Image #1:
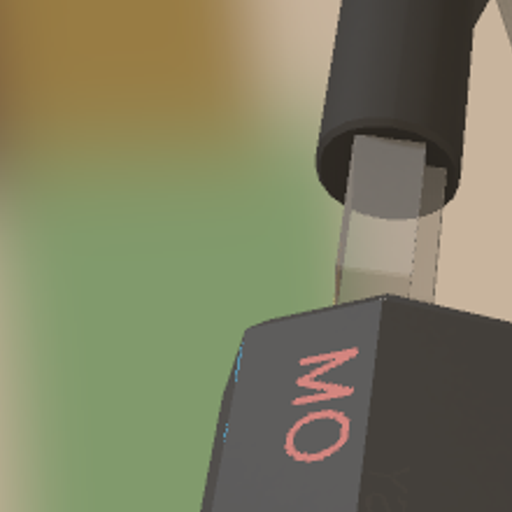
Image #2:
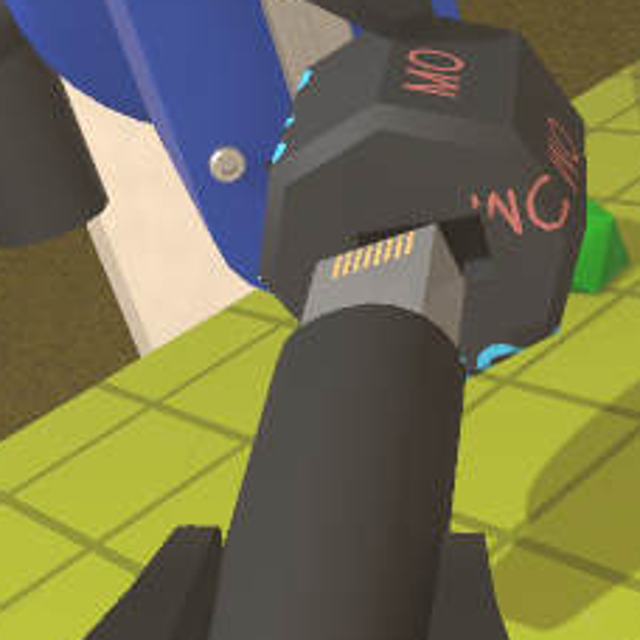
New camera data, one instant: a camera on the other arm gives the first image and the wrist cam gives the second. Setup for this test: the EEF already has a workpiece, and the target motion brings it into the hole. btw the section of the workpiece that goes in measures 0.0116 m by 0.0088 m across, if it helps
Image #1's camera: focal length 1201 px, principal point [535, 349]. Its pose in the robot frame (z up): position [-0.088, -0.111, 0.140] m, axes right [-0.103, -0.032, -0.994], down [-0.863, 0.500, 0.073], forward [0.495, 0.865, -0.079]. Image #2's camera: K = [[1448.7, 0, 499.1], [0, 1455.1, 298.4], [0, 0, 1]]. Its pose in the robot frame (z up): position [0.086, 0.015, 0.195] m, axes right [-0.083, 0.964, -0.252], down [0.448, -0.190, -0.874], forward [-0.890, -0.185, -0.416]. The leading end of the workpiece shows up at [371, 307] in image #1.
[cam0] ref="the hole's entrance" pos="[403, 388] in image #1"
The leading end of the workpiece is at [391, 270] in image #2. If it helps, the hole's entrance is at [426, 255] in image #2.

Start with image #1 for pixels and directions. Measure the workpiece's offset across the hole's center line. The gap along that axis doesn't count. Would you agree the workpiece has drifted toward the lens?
Yes
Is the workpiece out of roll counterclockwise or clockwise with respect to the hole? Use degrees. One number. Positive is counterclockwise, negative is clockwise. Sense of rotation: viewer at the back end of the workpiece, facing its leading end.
11
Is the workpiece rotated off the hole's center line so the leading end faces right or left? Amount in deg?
0°
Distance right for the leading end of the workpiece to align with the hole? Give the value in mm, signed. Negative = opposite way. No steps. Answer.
3.7
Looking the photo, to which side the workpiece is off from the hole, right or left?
Left
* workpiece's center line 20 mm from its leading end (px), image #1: [392, 135]
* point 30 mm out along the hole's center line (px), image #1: [431, 126]
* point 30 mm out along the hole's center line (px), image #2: [392, 464]
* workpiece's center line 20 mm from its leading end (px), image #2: [364, 411]
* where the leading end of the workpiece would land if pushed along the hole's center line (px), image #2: [400, 227]
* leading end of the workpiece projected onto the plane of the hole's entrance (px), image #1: [362, 378]
